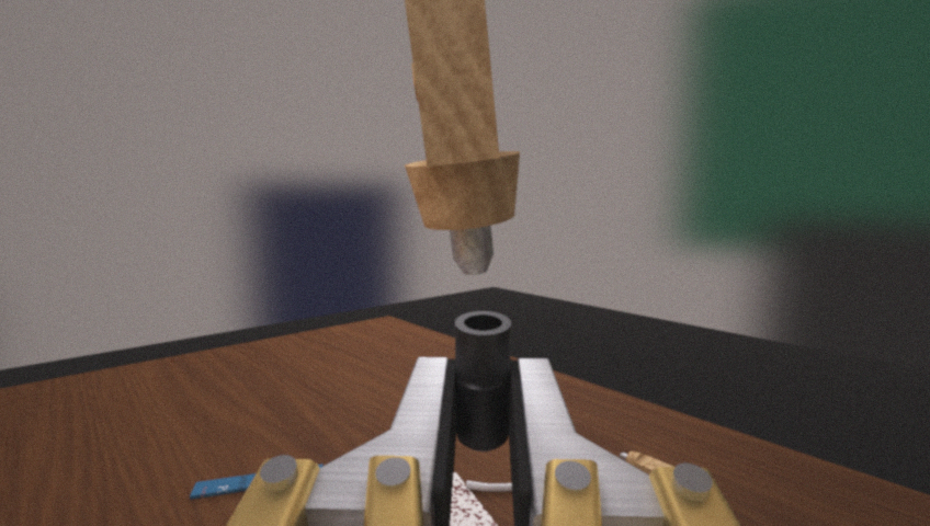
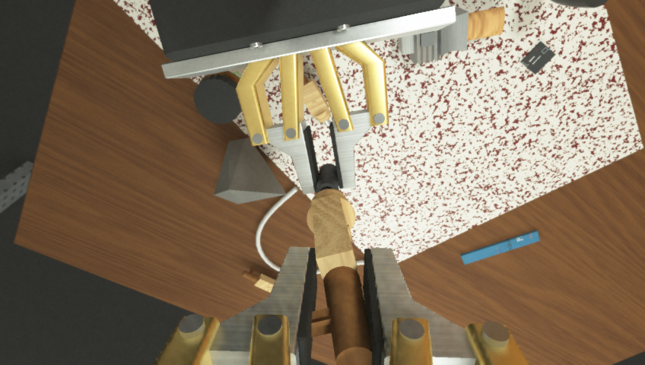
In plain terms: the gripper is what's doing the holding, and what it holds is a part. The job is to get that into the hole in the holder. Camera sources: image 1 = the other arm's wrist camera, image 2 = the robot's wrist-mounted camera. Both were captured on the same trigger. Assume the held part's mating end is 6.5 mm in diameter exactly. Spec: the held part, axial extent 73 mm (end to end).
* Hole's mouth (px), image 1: x=483, y=322
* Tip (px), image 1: x=475, y=271
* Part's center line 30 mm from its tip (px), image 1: x=452, y=70
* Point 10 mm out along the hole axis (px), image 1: x=483, y=268
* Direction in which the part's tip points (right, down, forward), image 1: [0.12, 0.96, 0.27]
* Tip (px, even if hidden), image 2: x=327, y=195
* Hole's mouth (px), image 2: x=327, y=193
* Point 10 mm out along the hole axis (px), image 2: x=326, y=204
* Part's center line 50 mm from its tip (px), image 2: x=342, y=282
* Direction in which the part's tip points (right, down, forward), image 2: [-0.06, -0.43, 0.90]
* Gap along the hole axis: 11.0 mm
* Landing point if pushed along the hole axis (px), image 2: x=328, y=183
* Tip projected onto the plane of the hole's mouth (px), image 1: x=475, y=334

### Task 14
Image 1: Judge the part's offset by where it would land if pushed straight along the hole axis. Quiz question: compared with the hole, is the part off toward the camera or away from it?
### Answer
Toward it

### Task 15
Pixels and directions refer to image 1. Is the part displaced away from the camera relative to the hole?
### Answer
No

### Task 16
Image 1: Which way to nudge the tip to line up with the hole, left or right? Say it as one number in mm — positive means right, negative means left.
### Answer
1.3
